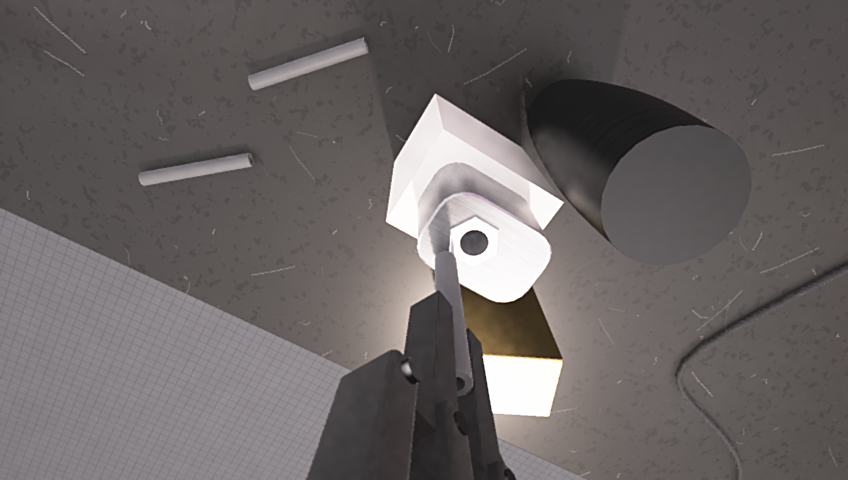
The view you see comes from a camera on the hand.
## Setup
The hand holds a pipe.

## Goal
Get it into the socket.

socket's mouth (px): [474, 243]
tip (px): [445, 261]
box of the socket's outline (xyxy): [459, 229, 488, 256]
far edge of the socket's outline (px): [476, 256]
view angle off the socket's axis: 25.5°
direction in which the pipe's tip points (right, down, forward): [0.00, -0.40, 0.92]
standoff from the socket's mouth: 1.8 mm
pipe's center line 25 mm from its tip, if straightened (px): [449, 297]
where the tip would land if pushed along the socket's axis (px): [445, 258]
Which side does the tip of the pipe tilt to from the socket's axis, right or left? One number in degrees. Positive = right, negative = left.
0.5
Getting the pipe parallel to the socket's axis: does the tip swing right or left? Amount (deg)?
left, 0.5°
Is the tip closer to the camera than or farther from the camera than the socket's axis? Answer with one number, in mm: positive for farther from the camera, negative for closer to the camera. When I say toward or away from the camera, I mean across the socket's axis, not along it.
4.1
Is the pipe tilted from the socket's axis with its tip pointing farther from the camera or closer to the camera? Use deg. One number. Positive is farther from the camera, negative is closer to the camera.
1.3
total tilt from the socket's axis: 1.4°
